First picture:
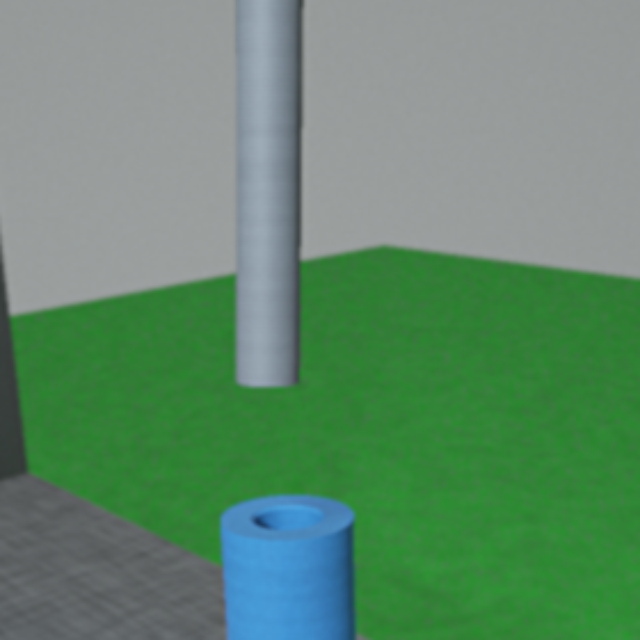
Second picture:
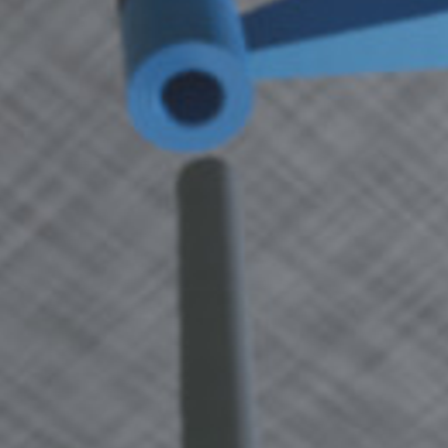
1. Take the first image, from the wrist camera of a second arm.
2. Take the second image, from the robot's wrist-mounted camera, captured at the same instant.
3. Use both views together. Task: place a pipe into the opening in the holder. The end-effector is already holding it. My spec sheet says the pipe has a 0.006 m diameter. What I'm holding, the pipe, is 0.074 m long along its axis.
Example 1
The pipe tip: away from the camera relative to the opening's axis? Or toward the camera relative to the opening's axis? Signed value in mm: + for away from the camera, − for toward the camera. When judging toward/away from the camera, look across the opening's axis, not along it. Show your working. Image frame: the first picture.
The first picture: tip at (268, 381), opening at (287, 517)
The second picture: tip at (207, 182), opening at (190, 99)
Let g be the gap along the axis, d the offset away from the first picture's camera, and s the offset to the right in the first picture
s ≈ -1.3 mm
In the first picture it looks 13.0 mm out along the axis: 0.94 g + 0.34 d = 13.0
In the second picture it looks 0.3 mm across the axis (right is positive): -1.0 d + 0.05 s = 0.3
Solving: g = 14.0 mm, d = -0.4 mm
So: -0.4
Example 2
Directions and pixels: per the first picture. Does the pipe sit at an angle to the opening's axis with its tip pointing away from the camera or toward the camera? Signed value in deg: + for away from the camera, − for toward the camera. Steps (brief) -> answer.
If it were straight, the pipe would be seen about 77° from end-on
It's seen about 81° from end-on
Its tail end leans 81 - 77 = 4° away from the camera, so its tip points toward the camera
So: -4
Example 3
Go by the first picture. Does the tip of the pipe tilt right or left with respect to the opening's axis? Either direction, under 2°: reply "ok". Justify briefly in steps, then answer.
Tip at (268, 381)
30 mm back along its center line: (269, 51)
If it were straight, that would be at (253, 50)
The difference has a component of 15.5 px right
At about 11.21 px/mm, that's 15.5 / 11.21 = 1.4 mm
Its tail end leans asin(1.4 / 30) = 3° that way, so its tip points left
So: Left
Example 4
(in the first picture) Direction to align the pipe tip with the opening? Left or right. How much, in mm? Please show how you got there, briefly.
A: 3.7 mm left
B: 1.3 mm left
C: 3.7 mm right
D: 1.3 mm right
Tip at (268, 381), opening at (287, 517)
Gap along the axis ≈ 14.0 mm
Pushed straight in, it lands at (274, 518)
Its miss has a component of 13.0 px left
Scale that way ≈ 10.05 px/mm
Offset = 13.0 / 10.05 = 1.3 mm
So: D
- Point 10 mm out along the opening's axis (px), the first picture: (283, 420)
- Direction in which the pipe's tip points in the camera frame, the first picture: [0.00, 0.97, 0.23]
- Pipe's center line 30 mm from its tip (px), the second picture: (216, 371)
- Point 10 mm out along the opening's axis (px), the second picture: (199, 150)
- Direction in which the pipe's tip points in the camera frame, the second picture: [-0.01, -0.50, 0.86]
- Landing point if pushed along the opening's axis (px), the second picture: (195, 109)
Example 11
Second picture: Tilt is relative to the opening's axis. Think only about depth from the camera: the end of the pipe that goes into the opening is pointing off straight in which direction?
Away from the camera
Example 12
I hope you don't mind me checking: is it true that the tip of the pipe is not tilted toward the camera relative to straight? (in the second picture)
Yes
